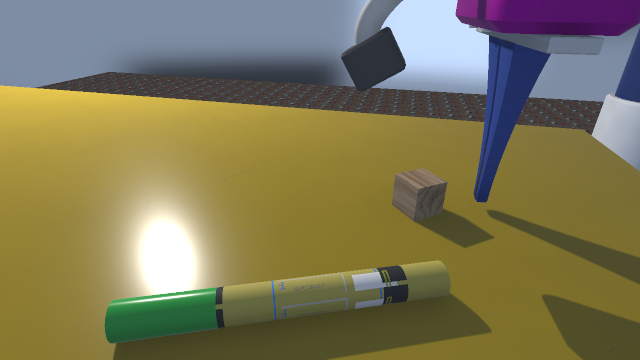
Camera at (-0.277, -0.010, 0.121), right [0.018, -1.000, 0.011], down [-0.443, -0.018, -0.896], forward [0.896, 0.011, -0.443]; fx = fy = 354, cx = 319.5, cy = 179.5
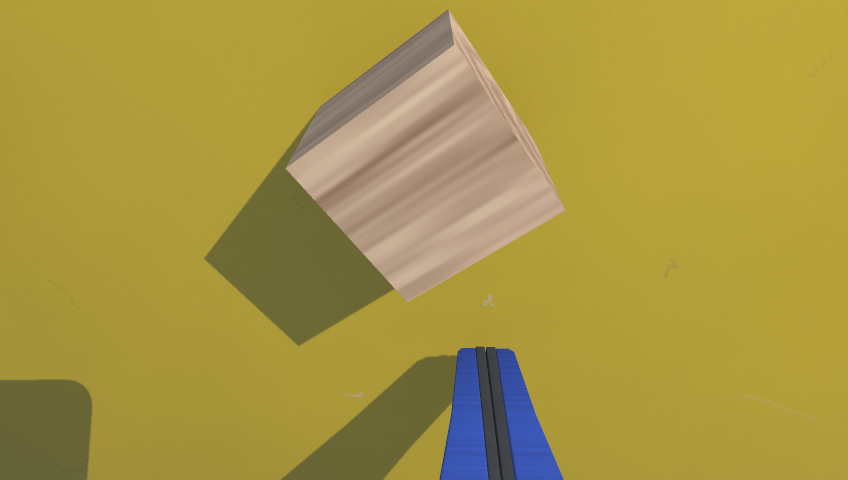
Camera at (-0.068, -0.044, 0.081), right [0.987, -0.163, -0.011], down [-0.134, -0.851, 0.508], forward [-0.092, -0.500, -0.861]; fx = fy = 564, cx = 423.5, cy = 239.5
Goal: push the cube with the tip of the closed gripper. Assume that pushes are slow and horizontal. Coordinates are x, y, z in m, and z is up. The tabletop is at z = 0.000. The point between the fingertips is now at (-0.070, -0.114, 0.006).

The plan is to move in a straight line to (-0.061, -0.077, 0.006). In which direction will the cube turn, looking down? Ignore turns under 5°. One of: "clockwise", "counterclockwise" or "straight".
counterclockwise
